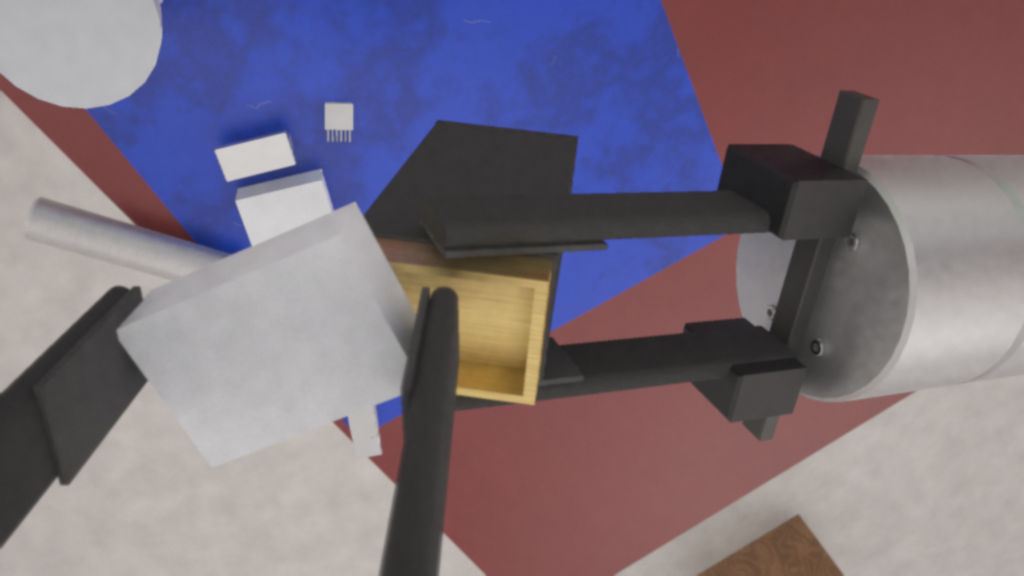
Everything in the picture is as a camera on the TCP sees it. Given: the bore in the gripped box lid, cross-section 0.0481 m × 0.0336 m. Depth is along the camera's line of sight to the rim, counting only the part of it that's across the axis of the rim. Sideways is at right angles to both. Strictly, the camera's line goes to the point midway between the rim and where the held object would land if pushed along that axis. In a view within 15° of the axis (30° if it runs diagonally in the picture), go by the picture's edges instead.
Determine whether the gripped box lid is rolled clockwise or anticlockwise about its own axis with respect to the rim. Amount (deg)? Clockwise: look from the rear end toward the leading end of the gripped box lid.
anticlockwise, 28°
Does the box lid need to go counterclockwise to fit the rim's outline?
No
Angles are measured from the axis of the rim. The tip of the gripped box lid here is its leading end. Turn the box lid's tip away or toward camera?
toward
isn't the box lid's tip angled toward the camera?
no
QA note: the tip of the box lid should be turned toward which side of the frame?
Right
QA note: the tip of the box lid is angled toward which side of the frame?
Left
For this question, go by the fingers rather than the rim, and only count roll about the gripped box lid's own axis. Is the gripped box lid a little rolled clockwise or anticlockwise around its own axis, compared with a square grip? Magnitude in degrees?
anticlockwise, 24°
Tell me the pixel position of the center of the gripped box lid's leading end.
(293, 315)
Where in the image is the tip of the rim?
(439, 332)
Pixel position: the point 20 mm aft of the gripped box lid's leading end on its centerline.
(271, 359)
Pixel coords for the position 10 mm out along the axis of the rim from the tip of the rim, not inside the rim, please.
(430, 354)
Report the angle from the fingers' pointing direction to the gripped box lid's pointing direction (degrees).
0°
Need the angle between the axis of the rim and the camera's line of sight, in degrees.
32°
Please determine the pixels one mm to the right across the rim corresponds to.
4.3
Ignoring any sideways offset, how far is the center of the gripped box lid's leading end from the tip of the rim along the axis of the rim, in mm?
6 mm
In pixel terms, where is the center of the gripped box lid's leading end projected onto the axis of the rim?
(434, 344)
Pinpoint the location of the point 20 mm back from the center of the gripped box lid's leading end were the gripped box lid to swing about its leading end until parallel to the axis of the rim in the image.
(258, 360)
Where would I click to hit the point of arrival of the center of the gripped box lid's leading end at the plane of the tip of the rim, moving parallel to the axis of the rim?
(302, 303)
